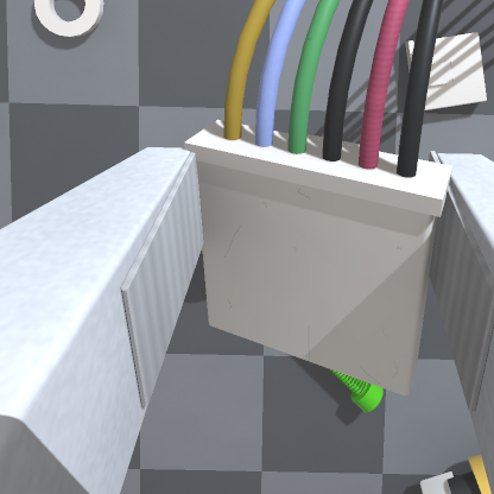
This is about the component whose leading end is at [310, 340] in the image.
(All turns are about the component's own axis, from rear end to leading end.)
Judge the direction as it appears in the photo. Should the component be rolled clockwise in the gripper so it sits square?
No
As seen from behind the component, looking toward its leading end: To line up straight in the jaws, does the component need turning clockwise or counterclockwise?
Counterclockwise
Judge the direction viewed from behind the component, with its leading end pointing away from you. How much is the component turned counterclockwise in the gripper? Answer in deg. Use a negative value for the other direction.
-22
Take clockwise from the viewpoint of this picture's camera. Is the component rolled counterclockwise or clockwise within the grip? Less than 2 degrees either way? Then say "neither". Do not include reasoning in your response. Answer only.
Clockwise
